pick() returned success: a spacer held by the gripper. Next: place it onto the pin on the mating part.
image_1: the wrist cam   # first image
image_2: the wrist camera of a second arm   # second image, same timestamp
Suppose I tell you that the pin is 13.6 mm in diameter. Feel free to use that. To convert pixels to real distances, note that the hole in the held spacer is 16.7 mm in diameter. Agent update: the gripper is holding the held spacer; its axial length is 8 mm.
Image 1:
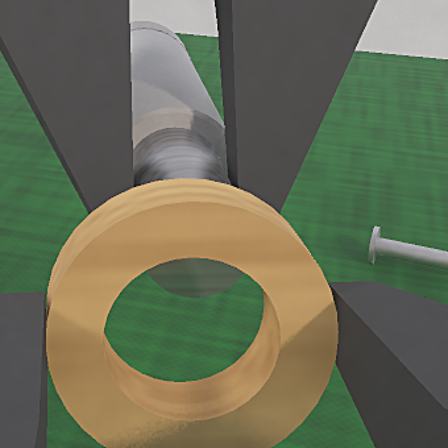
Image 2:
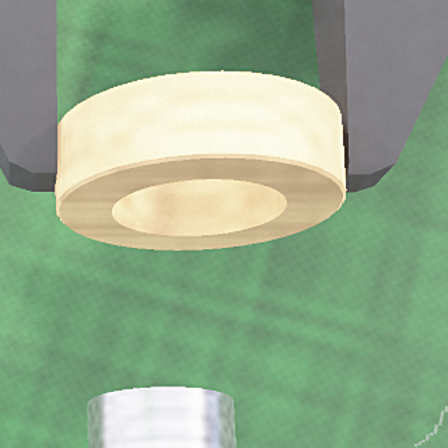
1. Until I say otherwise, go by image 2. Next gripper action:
Swing the spacer's back end 3.6° to the far side, pivoting on its leading end. Shift the spacer 4 mm left and 1 mm to the far side. Then push it straight on.
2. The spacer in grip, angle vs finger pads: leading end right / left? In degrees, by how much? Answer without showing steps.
0.0°
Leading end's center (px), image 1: (181, 307)
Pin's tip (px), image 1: (197, 246)
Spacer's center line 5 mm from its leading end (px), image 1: (187, 328)
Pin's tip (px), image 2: (160, 403)
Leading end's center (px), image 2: (198, 209)
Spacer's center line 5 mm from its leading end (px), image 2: (196, 161)
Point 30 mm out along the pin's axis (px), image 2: (151, 112)
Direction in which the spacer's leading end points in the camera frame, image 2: [0.01, 0.98, -0.20]
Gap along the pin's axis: 19 mm
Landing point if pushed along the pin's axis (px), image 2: (206, 399)
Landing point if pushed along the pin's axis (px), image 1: (163, 233)
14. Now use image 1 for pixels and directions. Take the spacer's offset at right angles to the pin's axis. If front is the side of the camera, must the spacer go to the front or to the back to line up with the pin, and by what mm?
To the back, 3 mm.
